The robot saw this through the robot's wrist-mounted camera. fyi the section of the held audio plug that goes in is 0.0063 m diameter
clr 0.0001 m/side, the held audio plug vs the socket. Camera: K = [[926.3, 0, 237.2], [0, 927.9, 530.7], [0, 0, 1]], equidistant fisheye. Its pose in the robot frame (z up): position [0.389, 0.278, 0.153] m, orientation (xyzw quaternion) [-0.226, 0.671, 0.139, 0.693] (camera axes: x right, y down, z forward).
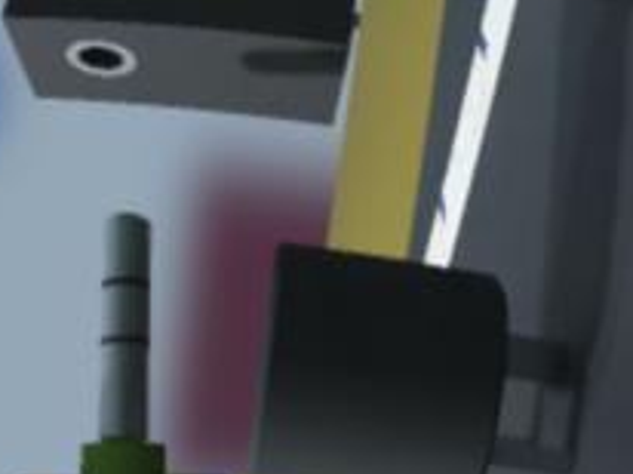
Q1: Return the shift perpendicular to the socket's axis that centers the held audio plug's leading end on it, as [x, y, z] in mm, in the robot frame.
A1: [-1.9, -1.2, 7.2]
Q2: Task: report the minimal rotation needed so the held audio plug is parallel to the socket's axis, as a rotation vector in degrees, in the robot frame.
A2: [6, 4, 1]
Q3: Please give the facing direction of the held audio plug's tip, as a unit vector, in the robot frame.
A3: [0.50, -0.86, 0.13]
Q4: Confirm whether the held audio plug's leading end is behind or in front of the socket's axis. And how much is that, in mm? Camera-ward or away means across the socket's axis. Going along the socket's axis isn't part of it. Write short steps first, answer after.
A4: Tip at (127, 218), socket at (101, 58)
Gap along the axis ≈ 22.7 mm
Pushed straight in, it lands at (154, 69)
Its miss has a component of 2.7 px away from the viewer
Scale that way ≈ 3.42 px/mm
Offset = 2.7 / 3.42 = 0.8 mm
=> Behind, 0.8 mm
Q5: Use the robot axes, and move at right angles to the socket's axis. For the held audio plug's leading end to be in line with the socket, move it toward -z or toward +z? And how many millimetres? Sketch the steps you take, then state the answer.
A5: Move to the right ≈ -7.5 mm, along [0.17, 0.10, -0.98]
Move away from the viewer ≈ -0.8 mm, along [0.84, 0.51, 0.20]
z: -7.5 × -0.98 + -0.8 × 0.2 = 7.2 mm
=> +z, 7.2 mm
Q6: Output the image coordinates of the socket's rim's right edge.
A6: (125, 62)
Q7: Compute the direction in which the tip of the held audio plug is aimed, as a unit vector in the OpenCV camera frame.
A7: [0.00, -1.00, 0.00]
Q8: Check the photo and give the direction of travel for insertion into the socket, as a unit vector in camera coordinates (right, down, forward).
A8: [0.13, -0.99, 0.02]
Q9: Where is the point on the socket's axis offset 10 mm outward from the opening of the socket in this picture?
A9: (88, 121)
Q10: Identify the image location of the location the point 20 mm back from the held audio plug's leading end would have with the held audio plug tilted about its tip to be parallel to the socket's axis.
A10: (104, 365)
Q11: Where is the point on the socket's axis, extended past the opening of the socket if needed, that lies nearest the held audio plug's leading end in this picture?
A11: (71, 207)
